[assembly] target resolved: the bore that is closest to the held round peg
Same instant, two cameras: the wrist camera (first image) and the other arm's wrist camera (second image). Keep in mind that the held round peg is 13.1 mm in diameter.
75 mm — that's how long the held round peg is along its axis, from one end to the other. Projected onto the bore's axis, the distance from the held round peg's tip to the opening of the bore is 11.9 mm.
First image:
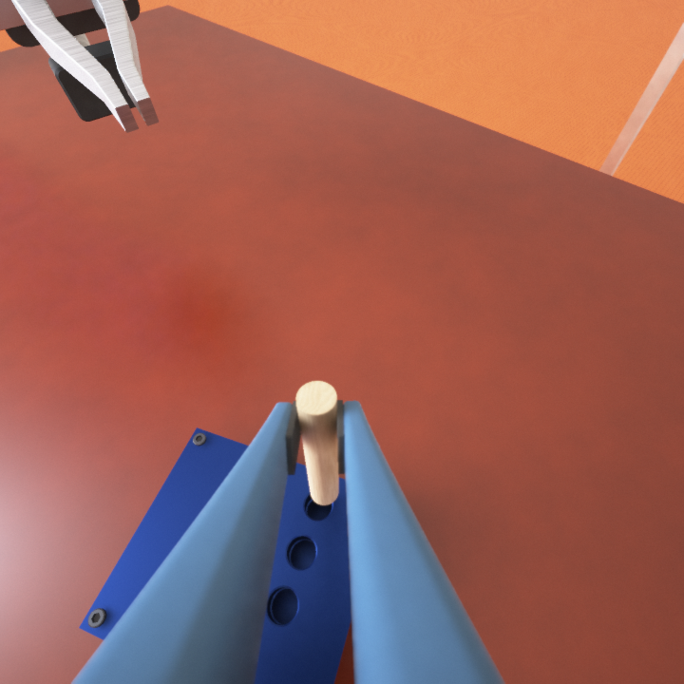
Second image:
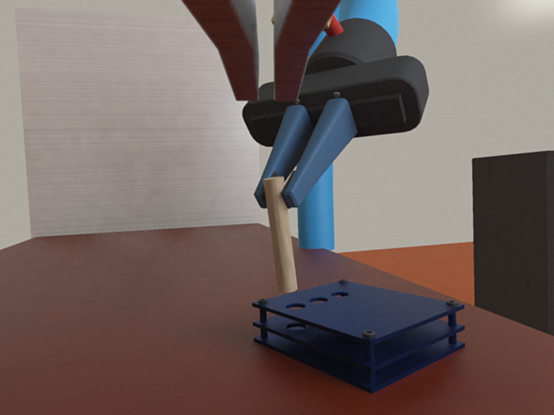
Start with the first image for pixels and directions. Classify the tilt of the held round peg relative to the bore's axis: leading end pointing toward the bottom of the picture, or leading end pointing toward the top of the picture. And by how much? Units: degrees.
down, 8°

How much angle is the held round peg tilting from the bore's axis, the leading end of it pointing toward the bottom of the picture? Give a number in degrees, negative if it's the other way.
8
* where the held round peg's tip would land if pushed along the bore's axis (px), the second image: x=288, y=306
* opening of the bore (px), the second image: x=295, y=306
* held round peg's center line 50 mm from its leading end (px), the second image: x=278, y=216
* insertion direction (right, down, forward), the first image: [0.01, 0.57, 0.82]
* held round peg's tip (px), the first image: x=324, y=490
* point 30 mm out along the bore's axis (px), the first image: x=313, y=488

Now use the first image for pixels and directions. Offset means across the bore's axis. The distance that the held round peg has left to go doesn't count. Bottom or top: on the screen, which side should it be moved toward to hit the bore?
bottom

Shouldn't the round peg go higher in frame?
No
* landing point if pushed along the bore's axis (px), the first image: x=325, y=497
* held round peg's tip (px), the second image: x=287, y=289

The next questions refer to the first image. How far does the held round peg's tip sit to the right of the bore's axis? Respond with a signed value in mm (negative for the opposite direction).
4
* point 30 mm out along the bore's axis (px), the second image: x=293, y=261
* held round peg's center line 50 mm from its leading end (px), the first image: x=319, y=436
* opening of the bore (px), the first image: x=318, y=504

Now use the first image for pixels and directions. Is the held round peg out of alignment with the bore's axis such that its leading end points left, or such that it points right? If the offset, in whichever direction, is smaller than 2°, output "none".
none

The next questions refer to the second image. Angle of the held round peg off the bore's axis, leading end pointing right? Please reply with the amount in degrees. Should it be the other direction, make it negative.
5

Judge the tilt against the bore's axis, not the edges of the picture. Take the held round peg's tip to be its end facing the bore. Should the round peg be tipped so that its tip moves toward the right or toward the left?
Its tip should move toward the left.
